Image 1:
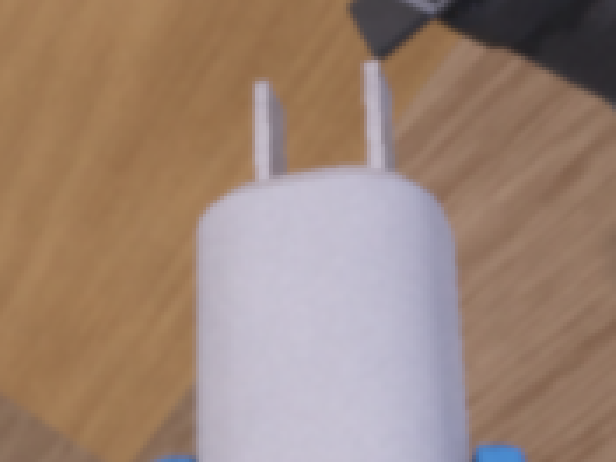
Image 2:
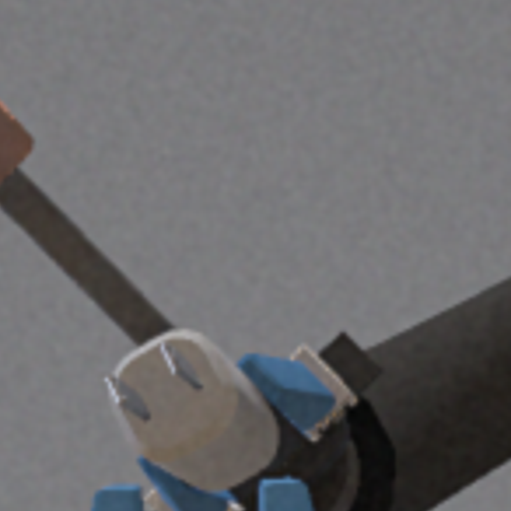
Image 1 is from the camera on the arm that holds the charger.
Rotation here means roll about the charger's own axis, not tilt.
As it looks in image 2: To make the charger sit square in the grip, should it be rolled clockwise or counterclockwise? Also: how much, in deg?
counterclockwise, 15°
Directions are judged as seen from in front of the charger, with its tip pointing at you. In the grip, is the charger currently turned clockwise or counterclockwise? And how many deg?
clockwise, 15°
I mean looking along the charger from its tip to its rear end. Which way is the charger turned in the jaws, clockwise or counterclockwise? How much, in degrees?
clockwise, 15°
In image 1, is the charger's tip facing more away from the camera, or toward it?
away
